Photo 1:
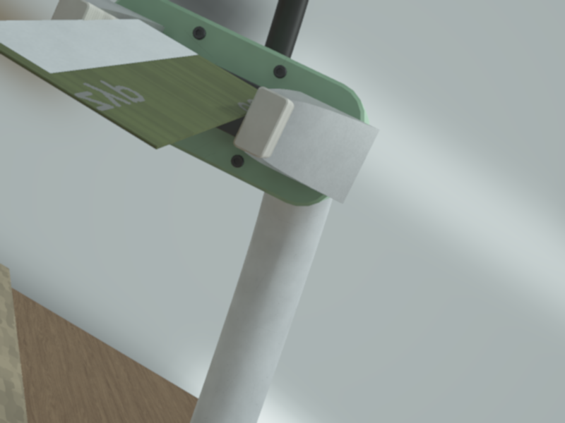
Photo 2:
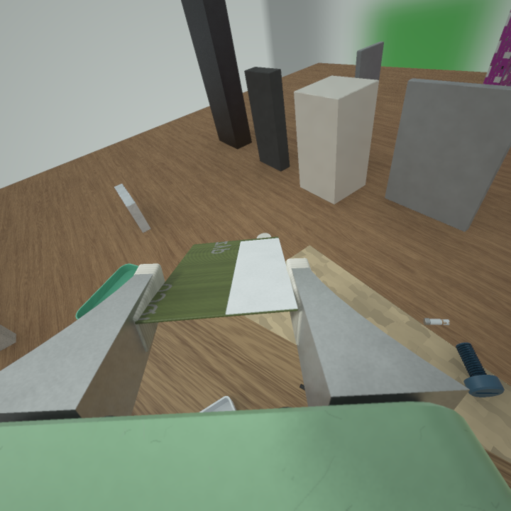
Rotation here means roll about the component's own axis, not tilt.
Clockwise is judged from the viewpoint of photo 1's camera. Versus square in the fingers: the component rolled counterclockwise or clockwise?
clockwise
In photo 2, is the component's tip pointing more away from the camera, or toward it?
away
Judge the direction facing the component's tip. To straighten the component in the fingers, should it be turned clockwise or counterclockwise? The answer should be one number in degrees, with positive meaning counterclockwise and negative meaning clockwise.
4
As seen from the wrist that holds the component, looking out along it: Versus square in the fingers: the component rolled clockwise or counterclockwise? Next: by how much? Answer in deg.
4° counterclockwise
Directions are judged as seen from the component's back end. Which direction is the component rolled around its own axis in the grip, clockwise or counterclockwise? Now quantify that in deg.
4° counterclockwise
